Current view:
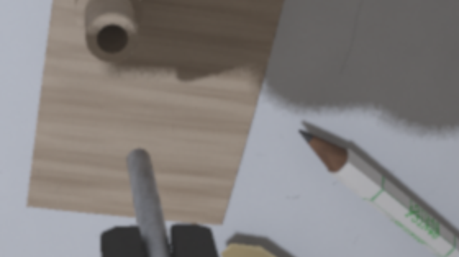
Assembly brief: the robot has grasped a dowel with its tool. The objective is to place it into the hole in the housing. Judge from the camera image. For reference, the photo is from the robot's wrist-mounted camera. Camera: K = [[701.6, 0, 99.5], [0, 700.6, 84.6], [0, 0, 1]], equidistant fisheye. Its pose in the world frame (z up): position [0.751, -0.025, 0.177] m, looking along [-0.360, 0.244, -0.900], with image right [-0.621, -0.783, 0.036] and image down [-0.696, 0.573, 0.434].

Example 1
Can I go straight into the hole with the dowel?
Not yet. Shift the dowel 1.5 mm to the left and 21.7 mm toward the viewer. Then push it straight in.
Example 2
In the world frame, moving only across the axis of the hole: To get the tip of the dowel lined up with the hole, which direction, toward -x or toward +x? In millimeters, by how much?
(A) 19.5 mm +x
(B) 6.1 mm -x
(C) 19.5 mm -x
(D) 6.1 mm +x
A
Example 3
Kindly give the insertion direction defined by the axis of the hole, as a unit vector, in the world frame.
[0.00, 0.00, -1.00]
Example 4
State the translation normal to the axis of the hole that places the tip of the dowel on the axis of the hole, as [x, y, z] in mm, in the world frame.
[19.5, -9.5, 0.0]
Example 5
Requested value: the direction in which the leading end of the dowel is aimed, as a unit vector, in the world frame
[-0.02, 0.03, -1.00]
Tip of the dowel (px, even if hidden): [138, 157]
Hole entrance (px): [112, 38]
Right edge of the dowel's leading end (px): [147, 156]
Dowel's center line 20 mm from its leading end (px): [149, 215]
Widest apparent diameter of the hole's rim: 32 px
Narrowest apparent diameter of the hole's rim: 30 px
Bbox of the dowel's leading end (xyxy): [129, 149, 147, 165]
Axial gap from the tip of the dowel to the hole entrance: 9.0 mm
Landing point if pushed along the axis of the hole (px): [134, 134]
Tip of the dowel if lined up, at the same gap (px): [115, 57]
